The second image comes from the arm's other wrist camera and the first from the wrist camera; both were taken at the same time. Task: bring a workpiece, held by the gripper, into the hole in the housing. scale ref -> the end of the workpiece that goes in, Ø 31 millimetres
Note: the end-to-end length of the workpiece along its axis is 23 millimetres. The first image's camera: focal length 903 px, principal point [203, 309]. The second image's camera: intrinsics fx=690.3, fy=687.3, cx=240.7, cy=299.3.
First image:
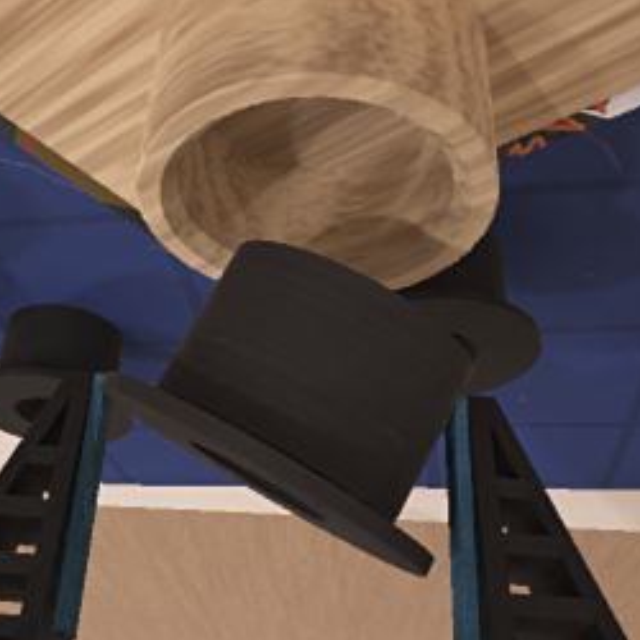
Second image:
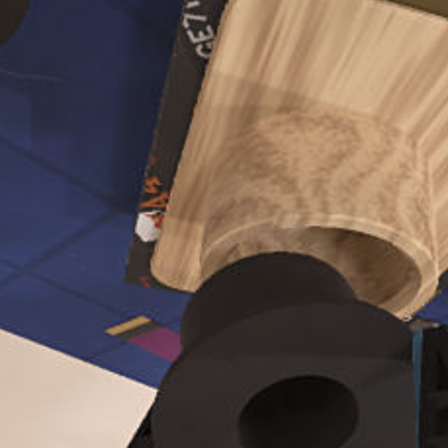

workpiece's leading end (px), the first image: [350, 313]
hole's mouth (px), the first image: [312, 207]
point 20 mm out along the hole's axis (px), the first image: [307, 354]
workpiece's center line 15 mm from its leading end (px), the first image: [289, 423]
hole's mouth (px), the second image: [316, 284]
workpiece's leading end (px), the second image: [270, 329]
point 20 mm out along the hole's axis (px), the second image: [313, 388]
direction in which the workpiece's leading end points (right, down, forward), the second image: [-0.14, -0.56, 0.82]
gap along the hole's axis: 10.8 mm
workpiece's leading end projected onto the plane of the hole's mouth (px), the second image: [273, 275]
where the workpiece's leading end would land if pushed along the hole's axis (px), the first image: [350, 239]
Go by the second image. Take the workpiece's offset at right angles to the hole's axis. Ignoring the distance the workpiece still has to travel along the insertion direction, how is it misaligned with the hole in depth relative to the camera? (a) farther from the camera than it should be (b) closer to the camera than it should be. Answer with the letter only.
b
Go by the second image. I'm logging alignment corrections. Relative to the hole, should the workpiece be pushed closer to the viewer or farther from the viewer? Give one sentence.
It should be pushed farther from the viewer.
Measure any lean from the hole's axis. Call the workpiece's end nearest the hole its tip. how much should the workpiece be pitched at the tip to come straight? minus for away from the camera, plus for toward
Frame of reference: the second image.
+27.0°
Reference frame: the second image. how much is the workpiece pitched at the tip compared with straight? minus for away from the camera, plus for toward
-27.0°
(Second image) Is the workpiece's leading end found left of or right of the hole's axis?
left
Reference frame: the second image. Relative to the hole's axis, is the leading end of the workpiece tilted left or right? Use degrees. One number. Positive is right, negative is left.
-13.4
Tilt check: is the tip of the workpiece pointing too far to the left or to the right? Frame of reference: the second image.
left
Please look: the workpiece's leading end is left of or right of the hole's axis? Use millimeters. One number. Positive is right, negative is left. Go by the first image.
4.7
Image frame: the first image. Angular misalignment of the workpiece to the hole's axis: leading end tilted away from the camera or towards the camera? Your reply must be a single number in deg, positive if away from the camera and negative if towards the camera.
-14.3
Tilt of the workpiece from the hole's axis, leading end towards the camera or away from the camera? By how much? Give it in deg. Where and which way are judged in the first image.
14.3 degrees towards
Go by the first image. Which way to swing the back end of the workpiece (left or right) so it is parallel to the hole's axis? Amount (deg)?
26.6 degrees right
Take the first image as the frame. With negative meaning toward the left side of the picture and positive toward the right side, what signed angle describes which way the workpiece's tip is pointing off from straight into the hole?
+26.6°
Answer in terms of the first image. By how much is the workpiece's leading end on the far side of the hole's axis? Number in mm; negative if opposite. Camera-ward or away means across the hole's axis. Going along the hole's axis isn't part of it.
6.5
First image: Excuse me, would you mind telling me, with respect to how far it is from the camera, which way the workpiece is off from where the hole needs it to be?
Too far from the camera
